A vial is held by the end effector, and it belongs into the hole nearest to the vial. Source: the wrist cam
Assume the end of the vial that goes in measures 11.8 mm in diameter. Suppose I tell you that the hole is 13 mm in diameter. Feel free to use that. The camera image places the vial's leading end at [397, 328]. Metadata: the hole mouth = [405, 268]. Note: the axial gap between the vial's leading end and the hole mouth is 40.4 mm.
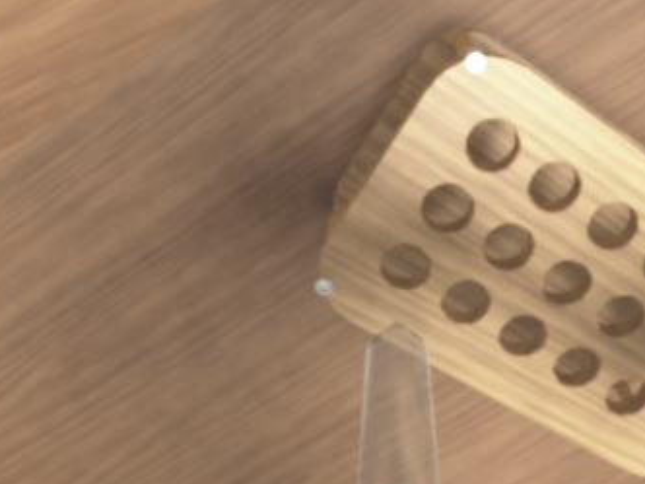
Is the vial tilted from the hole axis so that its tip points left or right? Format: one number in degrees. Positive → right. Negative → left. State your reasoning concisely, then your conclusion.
Tip at [397, 328]
30 mm back along its center line: [398, 419]
If it were straight, that would be at [398, 419]
The difference has a component of 0.1 px left
At about 6.11 px/mm, that's 0.1 / 6.11 = 0.0 mm
Its tail end leans asin(0.0 / 30) = 0° that way
=> 0
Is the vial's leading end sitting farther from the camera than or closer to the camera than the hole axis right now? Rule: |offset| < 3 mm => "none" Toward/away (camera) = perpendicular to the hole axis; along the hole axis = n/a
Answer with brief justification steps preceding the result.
Tip at [397, 328], hole at [405, 268]
Gap along the axis ≈ 40.4 mm
Pushed straight in, it lands at [396, 248]
Its miss has a component of 19.7 px closer to the camera
Scale that way ≈ 3.57 px/mm
Offset = 19.7 / 3.57 = 5.5 mm
=> Closer
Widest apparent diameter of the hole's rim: 51 px
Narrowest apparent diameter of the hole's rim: 45 px
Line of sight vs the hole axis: 25°
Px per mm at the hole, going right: 3.9
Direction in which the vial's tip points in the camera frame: [-0.06, -0.43, 0.90]
